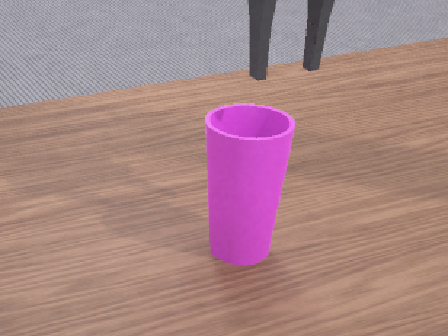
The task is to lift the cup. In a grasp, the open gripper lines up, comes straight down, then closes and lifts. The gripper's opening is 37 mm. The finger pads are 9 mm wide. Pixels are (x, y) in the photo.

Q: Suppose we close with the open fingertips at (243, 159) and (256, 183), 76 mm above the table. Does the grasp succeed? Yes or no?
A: Yes
